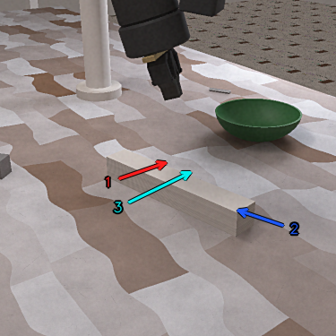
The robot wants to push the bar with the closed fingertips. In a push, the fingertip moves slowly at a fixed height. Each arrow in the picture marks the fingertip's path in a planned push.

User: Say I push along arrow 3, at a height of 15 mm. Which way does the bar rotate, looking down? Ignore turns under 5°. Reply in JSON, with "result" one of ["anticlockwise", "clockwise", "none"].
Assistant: {"result": "clockwise"}
